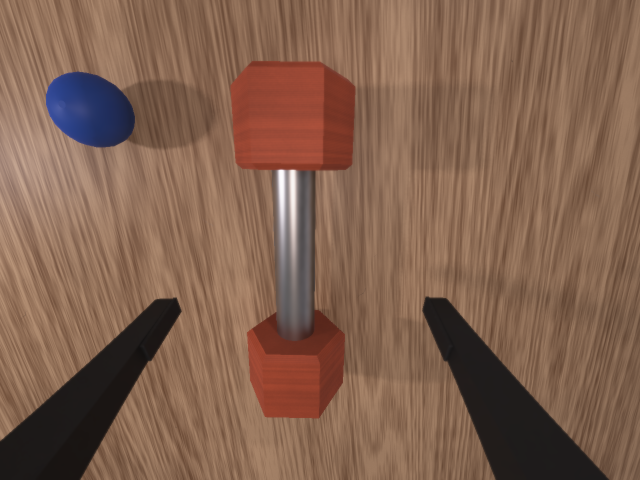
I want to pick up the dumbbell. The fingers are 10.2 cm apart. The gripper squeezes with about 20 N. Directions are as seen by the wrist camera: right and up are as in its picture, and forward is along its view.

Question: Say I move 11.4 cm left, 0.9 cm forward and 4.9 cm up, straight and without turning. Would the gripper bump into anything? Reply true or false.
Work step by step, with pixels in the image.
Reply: Path of the gripper's tip: (300, 303) to (48, 190)
Height above the table: 7.9 cm to 5.9 cm
Nothing is in the way.
Answer: false

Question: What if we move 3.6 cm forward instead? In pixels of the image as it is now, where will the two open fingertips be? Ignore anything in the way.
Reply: (213, 288) and (398, 287)

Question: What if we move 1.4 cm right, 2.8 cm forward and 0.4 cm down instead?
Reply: (233, 299) and (429, 299)

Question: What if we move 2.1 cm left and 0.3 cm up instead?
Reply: (130, 296) and (373, 295)

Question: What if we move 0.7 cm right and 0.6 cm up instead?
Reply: (196, 288) and (440, 287)
